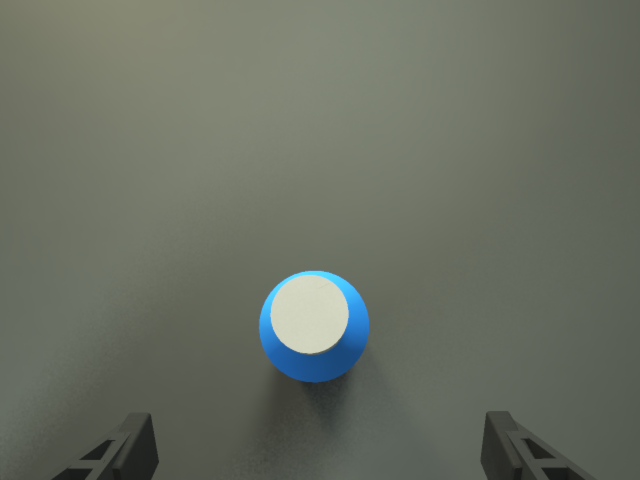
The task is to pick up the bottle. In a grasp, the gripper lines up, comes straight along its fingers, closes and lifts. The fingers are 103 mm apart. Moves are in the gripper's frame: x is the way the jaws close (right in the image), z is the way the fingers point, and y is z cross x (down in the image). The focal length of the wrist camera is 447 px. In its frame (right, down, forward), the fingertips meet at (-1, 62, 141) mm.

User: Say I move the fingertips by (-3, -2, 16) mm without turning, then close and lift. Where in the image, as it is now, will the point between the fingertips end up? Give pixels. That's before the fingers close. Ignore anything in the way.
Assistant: (308, 398)

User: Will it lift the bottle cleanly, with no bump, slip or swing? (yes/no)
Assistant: no
